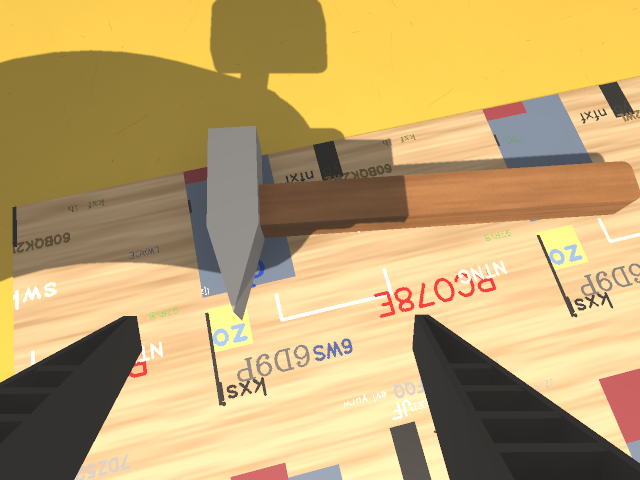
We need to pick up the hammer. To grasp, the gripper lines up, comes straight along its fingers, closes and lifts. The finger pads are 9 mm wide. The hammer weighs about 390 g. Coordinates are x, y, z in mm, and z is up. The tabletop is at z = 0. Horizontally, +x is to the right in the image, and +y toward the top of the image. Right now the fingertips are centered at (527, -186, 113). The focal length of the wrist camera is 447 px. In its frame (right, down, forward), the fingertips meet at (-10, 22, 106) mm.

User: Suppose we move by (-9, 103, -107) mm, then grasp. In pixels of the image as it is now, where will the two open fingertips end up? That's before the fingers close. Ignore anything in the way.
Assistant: (224, 167) and (344, 167)

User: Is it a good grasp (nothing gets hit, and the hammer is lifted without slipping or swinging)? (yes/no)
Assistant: no
